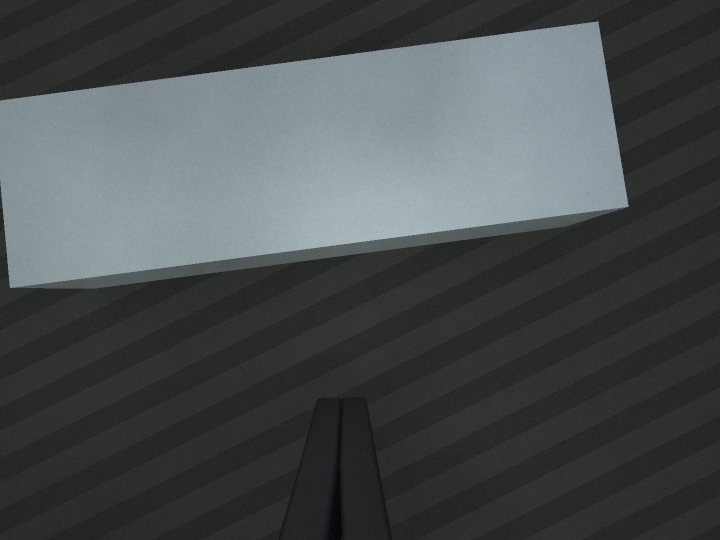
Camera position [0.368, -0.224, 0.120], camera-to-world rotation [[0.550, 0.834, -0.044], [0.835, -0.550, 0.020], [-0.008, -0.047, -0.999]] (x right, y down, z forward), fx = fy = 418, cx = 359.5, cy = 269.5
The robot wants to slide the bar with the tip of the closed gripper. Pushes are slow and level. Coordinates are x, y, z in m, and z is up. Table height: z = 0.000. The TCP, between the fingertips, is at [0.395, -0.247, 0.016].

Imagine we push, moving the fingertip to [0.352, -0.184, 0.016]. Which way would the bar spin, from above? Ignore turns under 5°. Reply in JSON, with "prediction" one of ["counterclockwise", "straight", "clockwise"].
{"prediction": "counterclockwise"}

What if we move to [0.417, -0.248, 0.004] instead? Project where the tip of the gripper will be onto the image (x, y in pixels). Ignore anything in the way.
[389, 487]
